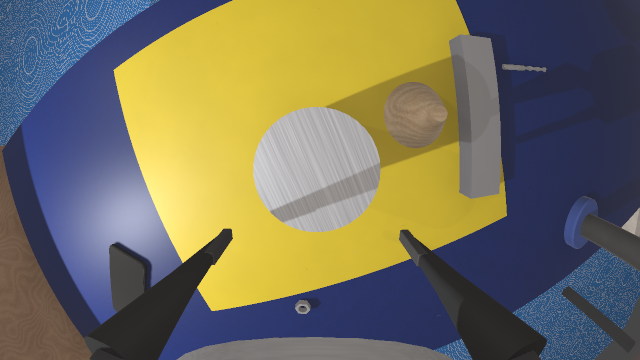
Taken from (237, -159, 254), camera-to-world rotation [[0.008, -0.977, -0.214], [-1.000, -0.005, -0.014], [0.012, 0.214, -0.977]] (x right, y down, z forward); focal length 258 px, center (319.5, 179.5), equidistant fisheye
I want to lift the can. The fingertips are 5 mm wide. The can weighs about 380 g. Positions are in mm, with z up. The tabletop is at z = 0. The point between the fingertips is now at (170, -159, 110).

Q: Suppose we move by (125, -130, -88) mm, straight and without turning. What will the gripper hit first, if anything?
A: The can

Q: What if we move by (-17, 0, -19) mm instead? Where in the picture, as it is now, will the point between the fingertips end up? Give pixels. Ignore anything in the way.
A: (315, 247)

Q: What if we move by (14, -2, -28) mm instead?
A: (318, 200)

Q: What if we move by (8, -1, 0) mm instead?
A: (317, 224)

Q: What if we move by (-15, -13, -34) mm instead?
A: (332, 235)

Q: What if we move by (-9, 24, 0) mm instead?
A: (278, 247)

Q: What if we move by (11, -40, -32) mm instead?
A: (371, 203)

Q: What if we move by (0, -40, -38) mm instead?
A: (368, 214)

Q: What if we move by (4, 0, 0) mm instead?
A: (315, 230)
